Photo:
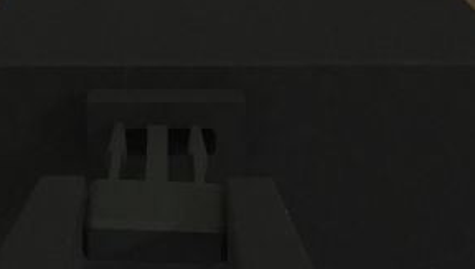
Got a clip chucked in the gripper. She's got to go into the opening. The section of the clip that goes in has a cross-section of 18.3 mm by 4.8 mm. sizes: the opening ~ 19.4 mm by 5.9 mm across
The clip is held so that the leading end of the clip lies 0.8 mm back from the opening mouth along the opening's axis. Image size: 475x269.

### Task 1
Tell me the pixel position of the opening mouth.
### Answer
(165, 142)

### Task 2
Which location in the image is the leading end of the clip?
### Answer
(157, 135)

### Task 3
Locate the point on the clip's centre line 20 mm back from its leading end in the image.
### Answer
(156, 186)

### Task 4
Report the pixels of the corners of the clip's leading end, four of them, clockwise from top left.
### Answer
(115, 122), (200, 125), (199, 147), (114, 144)

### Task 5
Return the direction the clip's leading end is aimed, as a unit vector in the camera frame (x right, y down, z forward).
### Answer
[0.06, -0.33, 0.94]

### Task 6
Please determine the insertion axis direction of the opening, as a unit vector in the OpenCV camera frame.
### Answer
[0.06, -0.33, 0.94]

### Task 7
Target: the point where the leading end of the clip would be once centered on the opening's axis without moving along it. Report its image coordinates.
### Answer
(165, 144)

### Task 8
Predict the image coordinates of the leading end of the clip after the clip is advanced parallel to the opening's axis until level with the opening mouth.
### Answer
(157, 133)

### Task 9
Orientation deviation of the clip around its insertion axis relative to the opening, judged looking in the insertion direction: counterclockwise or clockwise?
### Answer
clockwise

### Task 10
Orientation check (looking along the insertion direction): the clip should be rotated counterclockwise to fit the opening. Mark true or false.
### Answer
True

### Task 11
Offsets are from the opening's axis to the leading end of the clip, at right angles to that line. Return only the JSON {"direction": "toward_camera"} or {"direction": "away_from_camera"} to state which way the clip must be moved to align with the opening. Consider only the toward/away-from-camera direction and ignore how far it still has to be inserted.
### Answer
{"direction": "away_from_camera"}

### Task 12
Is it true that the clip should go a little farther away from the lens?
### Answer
Yes

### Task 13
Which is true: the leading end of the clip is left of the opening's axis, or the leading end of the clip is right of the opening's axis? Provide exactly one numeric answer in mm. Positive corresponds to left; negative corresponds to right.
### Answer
1.7

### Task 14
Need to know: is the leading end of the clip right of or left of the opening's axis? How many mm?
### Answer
1.7 mm left

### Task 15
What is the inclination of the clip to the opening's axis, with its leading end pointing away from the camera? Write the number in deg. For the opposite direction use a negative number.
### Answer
0

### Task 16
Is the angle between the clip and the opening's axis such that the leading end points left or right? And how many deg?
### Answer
0°

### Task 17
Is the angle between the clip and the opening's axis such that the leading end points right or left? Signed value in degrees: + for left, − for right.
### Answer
0

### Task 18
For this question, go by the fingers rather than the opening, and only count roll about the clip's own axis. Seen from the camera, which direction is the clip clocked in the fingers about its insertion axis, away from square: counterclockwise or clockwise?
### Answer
clockwise

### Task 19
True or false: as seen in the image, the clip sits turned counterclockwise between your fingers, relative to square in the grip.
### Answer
False
